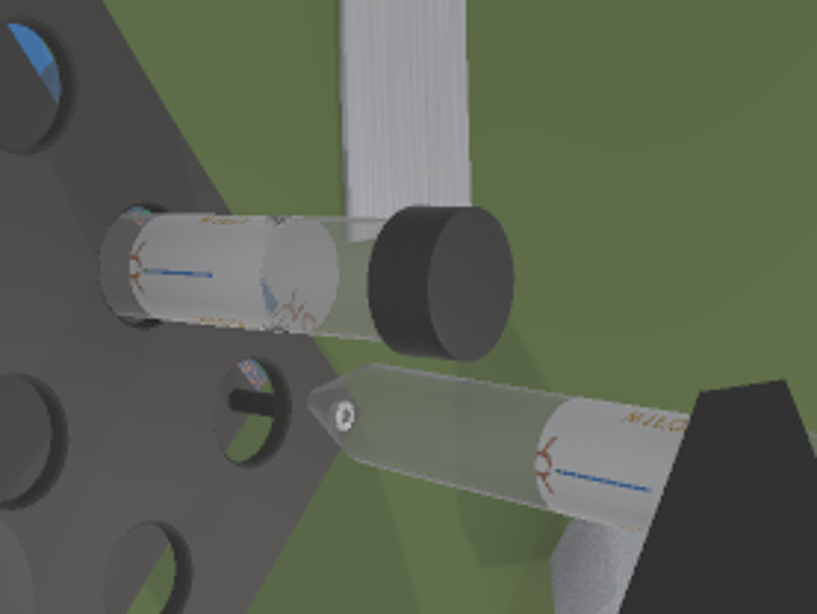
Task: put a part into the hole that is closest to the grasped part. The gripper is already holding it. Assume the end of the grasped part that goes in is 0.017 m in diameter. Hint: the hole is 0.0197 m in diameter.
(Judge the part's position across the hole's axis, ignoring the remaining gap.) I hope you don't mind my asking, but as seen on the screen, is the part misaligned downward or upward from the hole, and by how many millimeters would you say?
Upward, 4 mm

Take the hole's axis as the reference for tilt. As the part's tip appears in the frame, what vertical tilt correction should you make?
Tip tilted down

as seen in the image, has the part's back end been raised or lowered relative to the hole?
it's been lowered.

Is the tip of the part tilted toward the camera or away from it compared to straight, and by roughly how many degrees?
Away from the camera, 10°

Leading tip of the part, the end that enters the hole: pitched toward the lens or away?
Away

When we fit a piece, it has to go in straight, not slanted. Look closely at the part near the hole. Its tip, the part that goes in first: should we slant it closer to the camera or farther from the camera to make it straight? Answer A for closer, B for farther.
A
